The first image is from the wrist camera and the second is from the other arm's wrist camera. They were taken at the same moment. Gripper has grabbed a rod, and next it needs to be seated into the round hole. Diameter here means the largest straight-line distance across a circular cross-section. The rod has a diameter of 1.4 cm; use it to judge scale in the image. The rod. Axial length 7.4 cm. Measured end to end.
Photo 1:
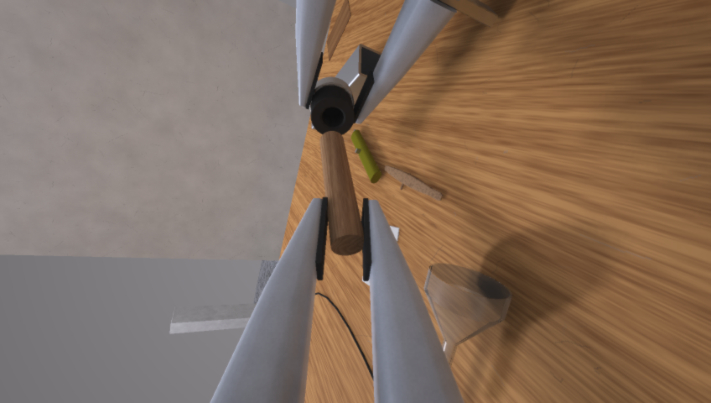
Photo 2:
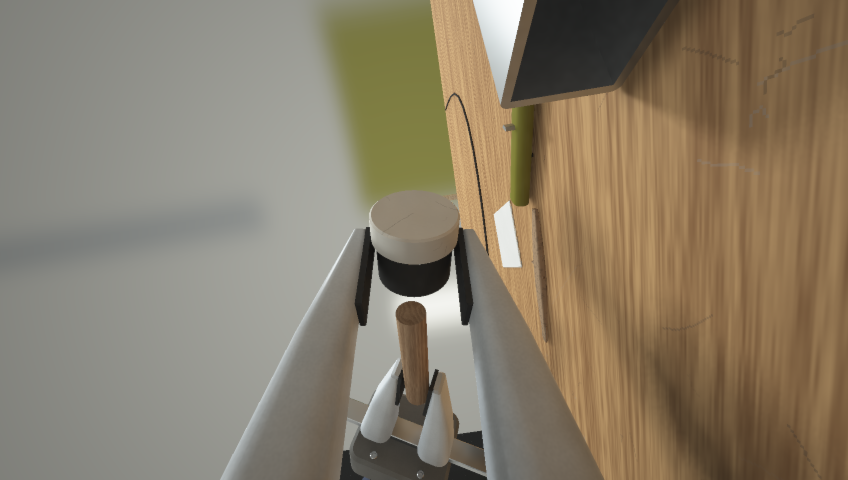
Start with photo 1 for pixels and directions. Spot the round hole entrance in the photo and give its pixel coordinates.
(332,118)
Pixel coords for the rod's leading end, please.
(331,141)
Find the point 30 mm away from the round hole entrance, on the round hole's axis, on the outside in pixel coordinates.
(334,144)
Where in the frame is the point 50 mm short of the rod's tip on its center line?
(341,202)
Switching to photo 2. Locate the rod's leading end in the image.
(410,312)
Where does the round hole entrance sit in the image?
(414,270)
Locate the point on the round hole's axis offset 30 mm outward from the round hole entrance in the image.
(414,317)
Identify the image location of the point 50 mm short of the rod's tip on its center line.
(415,371)
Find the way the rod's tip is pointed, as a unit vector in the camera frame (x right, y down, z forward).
[-0.03, -0.79, -0.62]
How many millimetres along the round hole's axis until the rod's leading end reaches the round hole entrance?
27.2 mm
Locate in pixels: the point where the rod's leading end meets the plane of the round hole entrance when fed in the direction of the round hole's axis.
(410,269)
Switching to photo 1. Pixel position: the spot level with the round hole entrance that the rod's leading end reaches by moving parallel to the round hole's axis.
(330,118)
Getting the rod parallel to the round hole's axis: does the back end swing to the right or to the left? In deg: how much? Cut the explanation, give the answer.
left, 3.1°
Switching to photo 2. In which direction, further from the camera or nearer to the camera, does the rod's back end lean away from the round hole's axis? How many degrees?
nearer, 0.9°
